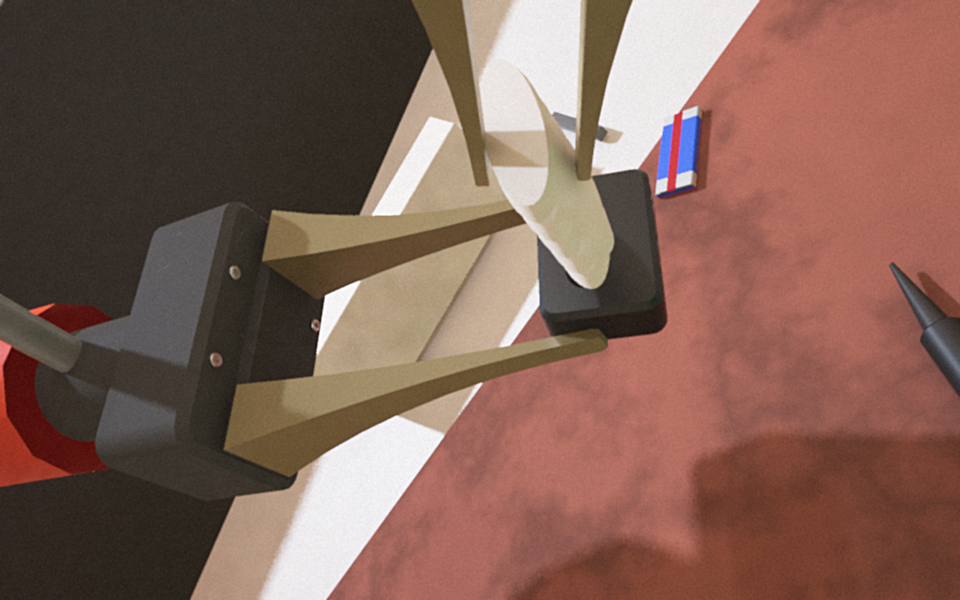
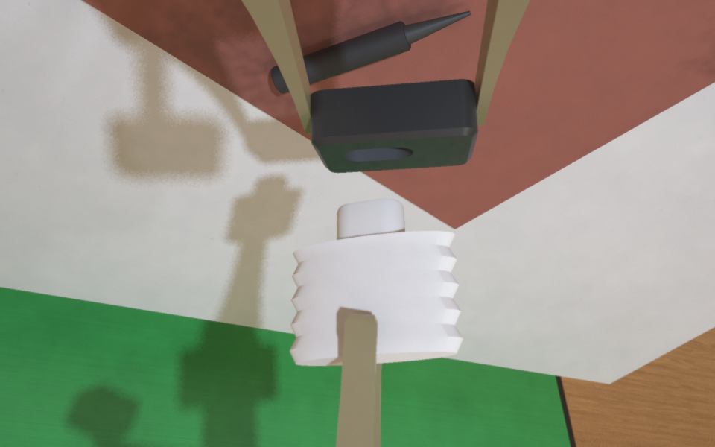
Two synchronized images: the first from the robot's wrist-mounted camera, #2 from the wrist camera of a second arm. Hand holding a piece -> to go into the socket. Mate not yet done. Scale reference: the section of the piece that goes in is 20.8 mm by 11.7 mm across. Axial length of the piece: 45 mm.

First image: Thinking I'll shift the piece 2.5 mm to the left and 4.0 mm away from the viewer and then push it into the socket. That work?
Not yet. Swing the piece's tail end 12 degrees to the right and 2 degrees toward the viewer, pivoting on its leading end. Turn it 12 degrees clockwise, as seen from its tail end. Then make that move, and guide it straight in.
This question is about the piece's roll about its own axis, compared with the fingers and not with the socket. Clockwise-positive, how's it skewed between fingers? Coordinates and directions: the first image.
-11°
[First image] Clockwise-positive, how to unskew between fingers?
+11°
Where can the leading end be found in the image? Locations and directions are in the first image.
[589, 232]
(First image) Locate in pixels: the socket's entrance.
[586, 255]
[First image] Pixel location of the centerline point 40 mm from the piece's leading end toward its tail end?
[522, 141]
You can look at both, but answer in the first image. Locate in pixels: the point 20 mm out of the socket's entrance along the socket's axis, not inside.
[573, 214]
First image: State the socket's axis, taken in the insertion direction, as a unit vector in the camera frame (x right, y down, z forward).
[0.28, 0.48, 0.83]
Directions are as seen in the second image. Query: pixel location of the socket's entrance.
[378, 154]
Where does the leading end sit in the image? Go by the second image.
[370, 208]
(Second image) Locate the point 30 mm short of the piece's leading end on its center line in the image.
[372, 304]
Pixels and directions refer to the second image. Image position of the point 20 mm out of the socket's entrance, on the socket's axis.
[381, 219]
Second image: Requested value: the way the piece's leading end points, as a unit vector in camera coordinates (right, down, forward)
[-0.01, -0.92, 0.39]
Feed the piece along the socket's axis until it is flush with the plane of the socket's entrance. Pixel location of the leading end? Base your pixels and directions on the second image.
[368, 158]
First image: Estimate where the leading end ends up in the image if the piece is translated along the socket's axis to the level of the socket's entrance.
[598, 264]
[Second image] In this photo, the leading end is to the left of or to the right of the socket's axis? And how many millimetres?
Left, 3.2 mm
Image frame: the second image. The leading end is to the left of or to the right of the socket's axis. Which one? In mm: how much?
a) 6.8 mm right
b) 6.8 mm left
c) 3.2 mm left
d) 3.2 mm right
c
